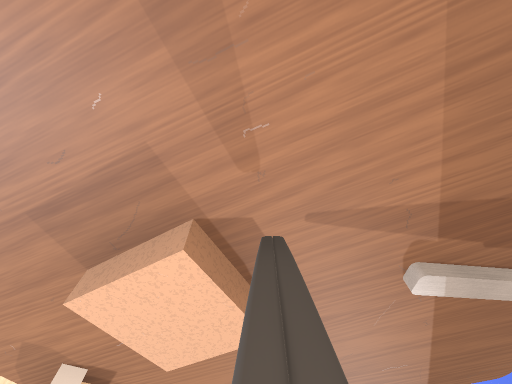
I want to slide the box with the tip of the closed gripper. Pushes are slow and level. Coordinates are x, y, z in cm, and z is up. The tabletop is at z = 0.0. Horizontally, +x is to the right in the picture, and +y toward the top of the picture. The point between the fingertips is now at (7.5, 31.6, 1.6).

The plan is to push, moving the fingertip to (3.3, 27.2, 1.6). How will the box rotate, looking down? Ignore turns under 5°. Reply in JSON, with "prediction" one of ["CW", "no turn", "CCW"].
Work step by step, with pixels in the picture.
The push goes from (272, 239) to (196, 298).
In the picture, it goes mostly left.
The center of mass is at (178, 304). Projected to the push's height, it's at (176, 311).
The push's line passes through the center of mass.
Pushing left, through the center of mass, slides it with almost no turn.
Answer: {"prediction": "no turn"}

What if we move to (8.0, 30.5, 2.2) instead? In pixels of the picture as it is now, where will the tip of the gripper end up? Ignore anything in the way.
(282, 265)
